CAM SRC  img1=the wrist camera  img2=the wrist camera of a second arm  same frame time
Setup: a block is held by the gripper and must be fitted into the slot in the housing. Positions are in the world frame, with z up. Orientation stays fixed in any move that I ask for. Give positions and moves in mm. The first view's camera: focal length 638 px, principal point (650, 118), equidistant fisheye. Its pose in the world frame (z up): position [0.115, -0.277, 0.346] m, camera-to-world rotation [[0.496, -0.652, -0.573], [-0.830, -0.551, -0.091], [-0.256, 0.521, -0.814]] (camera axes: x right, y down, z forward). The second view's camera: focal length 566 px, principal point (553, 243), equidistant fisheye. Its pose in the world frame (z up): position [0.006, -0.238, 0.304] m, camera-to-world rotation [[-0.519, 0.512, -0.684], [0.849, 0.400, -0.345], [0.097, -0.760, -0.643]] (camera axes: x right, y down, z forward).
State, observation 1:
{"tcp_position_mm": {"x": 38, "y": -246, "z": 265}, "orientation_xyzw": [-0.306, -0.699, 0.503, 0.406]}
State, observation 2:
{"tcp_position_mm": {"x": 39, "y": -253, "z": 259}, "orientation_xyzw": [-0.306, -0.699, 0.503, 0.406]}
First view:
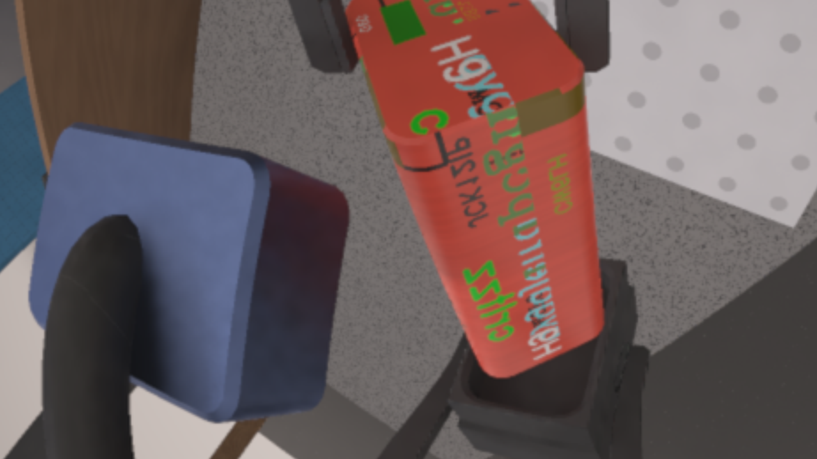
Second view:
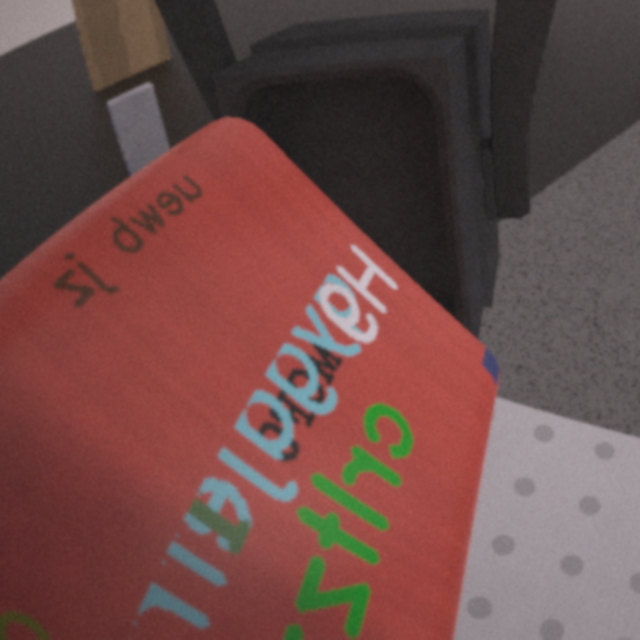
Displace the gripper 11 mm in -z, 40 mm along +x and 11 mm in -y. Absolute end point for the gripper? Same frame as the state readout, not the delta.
{"x": 79, "y": -264, "z": 248}
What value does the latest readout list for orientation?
[-0.306, -0.699, 0.503, 0.406]
